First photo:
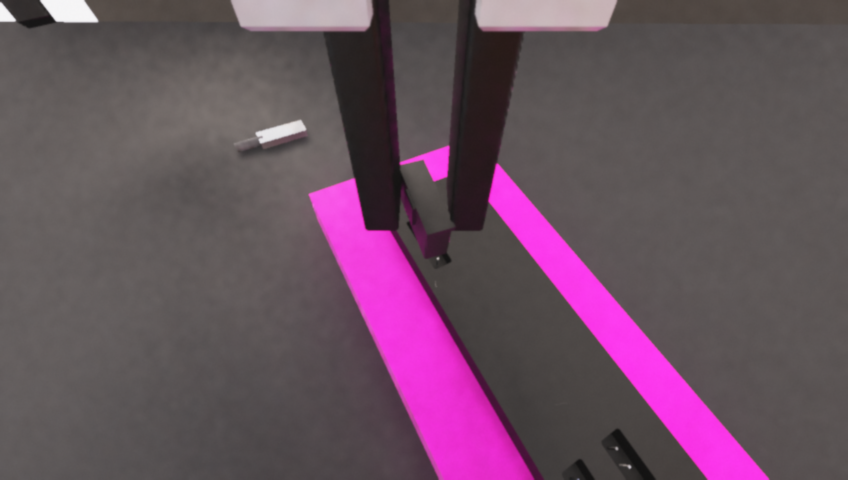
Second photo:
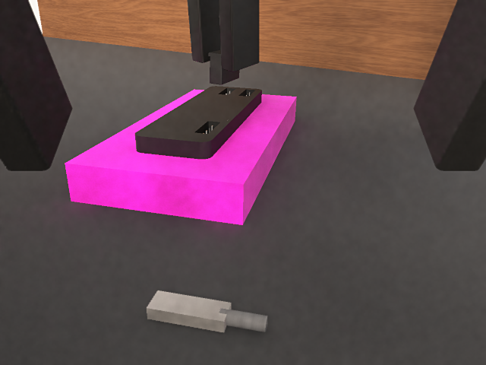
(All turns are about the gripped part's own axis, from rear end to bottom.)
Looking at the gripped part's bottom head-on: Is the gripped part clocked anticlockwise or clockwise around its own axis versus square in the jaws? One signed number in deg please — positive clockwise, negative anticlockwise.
20
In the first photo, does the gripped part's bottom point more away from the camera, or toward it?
Away
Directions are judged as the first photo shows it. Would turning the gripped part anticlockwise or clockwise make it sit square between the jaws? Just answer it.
Clockwise
